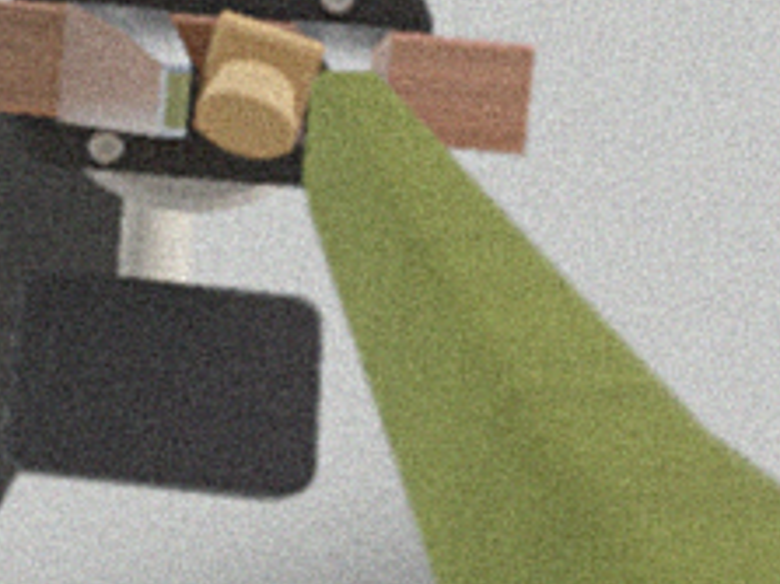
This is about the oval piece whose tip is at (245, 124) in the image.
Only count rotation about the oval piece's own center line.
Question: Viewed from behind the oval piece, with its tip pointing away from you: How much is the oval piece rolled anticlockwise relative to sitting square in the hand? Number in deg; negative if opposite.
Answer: 13
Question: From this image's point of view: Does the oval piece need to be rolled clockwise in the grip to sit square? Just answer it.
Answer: No
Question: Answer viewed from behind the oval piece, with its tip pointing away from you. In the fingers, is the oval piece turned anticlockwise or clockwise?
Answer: Anticlockwise
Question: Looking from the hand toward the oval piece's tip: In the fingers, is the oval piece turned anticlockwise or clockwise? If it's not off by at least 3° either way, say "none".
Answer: Anticlockwise
